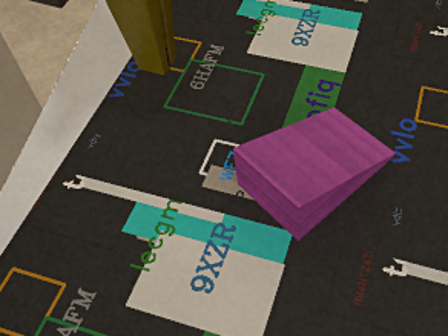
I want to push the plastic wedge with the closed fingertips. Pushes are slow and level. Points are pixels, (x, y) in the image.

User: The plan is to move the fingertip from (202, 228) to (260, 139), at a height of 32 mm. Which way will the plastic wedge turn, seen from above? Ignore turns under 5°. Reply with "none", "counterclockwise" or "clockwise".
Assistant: clockwise
